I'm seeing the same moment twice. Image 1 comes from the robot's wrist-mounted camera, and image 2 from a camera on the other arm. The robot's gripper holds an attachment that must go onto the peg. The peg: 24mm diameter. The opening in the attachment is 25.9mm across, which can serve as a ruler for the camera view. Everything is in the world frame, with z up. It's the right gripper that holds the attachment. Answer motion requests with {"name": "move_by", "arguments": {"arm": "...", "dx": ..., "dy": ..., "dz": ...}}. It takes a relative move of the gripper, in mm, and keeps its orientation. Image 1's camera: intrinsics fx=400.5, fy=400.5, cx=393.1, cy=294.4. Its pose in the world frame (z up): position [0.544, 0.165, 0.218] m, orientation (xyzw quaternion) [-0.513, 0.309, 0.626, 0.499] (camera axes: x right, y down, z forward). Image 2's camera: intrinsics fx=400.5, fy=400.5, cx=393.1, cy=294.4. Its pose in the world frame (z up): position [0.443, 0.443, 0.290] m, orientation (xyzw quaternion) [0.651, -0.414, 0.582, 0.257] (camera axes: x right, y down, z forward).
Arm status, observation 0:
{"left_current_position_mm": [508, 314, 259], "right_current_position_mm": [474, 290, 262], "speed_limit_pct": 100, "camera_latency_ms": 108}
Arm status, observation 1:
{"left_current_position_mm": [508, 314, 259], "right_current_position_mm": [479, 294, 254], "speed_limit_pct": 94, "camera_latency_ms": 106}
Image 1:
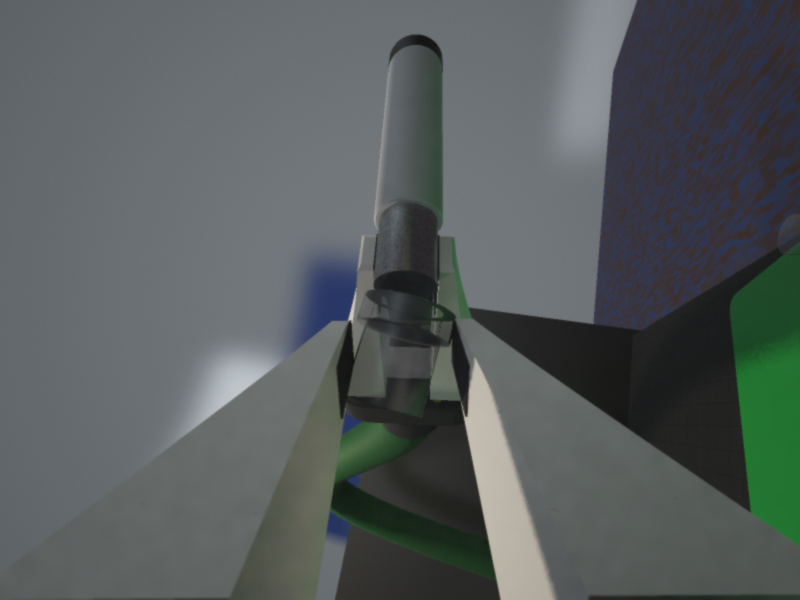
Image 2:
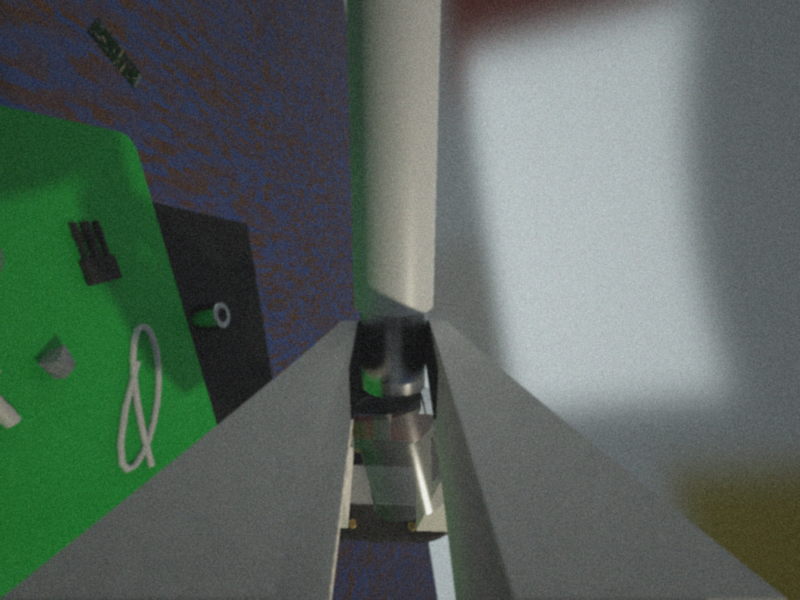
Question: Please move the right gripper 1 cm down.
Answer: {"name": "move_by", "arguments": {"arm": "right", "dx": 0, "dy": 0, "dz": -10}}
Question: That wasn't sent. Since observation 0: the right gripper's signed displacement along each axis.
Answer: [5, 4, -8]
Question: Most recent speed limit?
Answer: 94%
